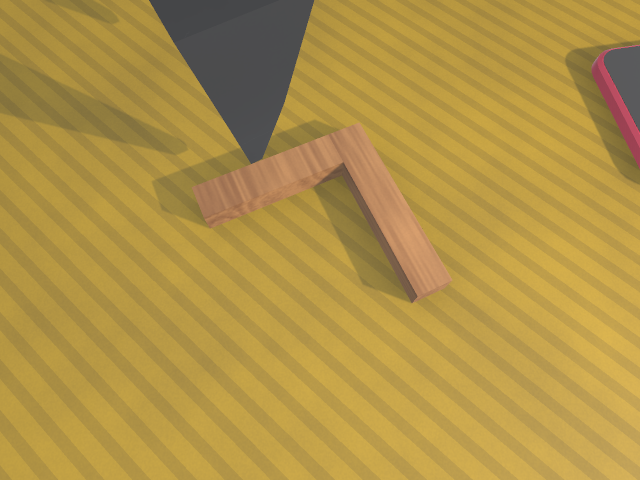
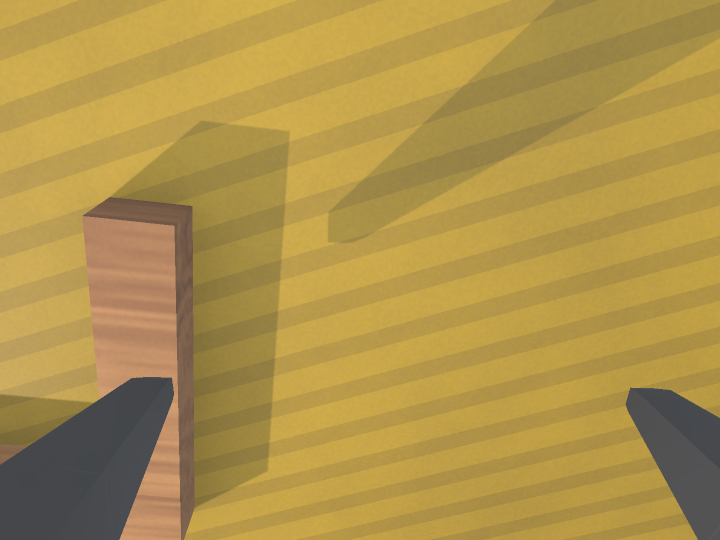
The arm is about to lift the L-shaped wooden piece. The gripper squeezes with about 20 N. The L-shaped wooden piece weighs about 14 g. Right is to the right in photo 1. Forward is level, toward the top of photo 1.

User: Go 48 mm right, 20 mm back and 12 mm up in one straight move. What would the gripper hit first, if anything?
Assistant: Nothing
